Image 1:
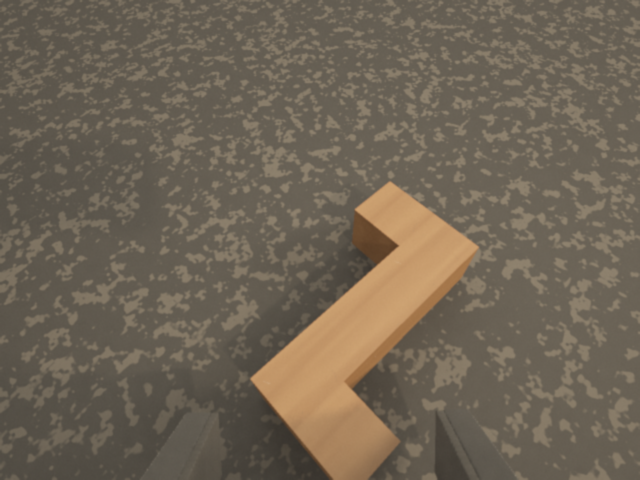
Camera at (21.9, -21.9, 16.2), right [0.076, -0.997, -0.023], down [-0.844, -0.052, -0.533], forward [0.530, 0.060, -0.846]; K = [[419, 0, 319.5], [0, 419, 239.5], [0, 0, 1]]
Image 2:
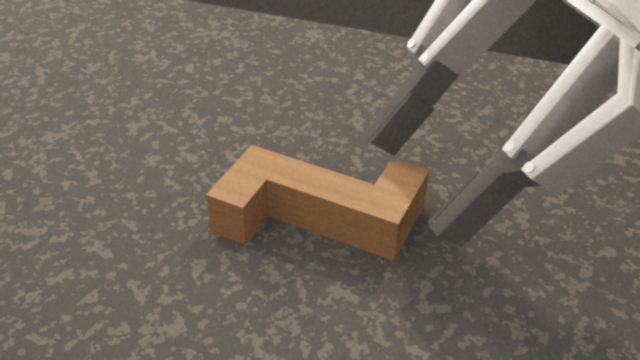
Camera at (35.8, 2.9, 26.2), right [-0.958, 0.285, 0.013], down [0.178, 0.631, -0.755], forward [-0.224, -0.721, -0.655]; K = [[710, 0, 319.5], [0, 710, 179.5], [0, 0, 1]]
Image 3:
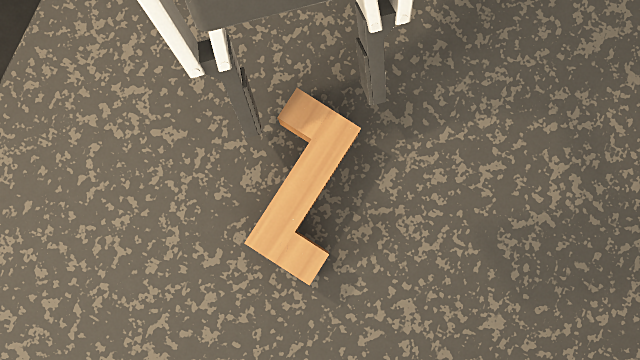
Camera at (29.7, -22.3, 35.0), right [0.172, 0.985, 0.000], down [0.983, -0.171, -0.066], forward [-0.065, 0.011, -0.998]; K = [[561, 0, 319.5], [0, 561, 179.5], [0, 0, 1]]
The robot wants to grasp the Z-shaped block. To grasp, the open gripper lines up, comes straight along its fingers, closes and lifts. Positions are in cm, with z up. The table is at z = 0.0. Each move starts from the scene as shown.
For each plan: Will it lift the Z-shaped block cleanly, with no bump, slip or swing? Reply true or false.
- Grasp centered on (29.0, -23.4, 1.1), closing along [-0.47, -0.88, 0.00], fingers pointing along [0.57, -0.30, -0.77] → true
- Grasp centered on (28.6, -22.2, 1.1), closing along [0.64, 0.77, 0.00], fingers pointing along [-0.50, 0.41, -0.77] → true
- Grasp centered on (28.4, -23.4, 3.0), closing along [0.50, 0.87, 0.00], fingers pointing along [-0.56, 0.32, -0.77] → true
